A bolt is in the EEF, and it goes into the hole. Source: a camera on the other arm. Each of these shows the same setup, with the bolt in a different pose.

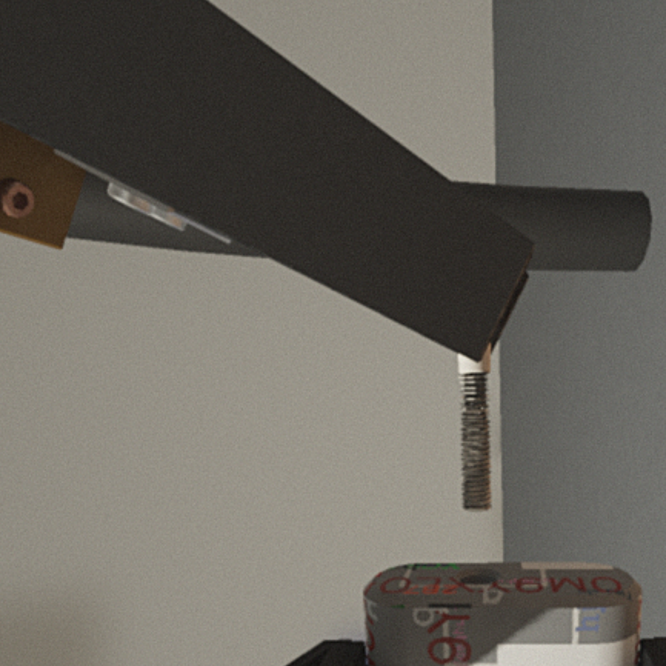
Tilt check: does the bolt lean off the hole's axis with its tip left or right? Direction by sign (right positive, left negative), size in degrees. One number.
0
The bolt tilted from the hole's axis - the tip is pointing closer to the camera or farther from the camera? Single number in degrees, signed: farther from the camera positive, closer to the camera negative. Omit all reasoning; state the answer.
0
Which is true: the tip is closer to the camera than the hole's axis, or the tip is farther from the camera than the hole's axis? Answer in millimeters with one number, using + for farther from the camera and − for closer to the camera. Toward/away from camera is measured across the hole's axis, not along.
0.0
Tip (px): (476, 508)

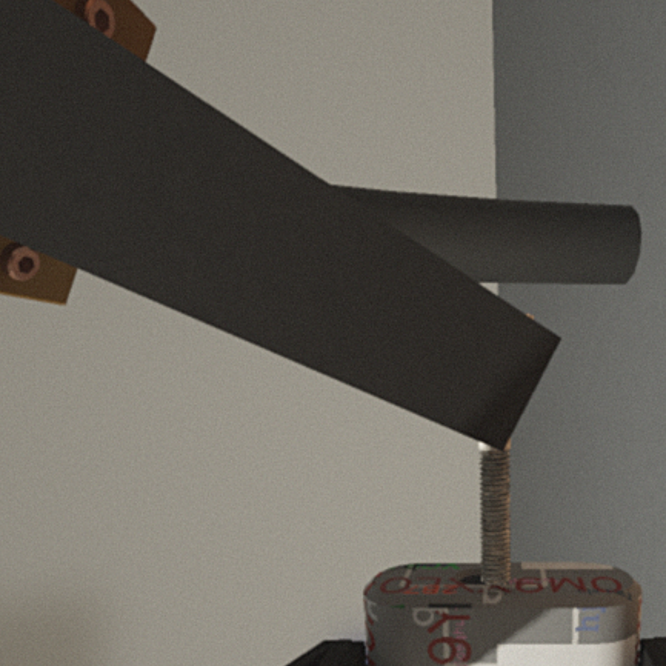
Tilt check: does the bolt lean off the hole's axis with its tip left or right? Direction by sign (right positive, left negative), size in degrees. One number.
0
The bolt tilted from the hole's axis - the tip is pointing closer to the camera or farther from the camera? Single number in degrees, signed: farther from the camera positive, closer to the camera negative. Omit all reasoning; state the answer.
0
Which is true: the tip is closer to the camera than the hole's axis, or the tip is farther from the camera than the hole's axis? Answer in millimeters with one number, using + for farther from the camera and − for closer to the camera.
-1.9
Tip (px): (495, 579)
